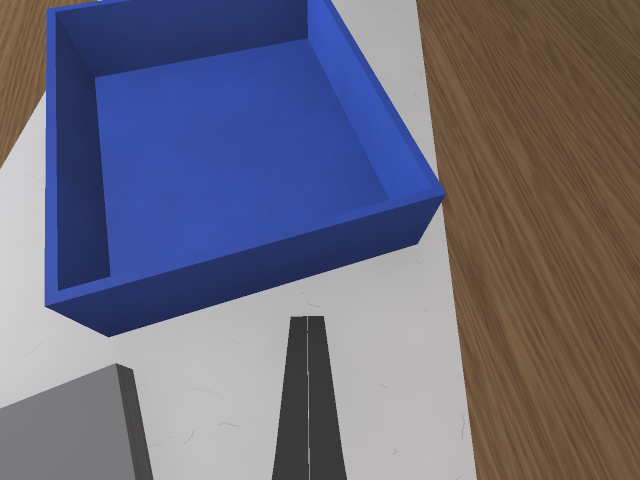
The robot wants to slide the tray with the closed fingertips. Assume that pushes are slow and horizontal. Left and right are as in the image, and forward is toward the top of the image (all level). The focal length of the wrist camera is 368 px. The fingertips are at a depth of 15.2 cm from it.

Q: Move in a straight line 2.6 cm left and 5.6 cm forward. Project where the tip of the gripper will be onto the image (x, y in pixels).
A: [255, 210]

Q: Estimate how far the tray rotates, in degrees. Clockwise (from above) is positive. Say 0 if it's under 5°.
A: 0
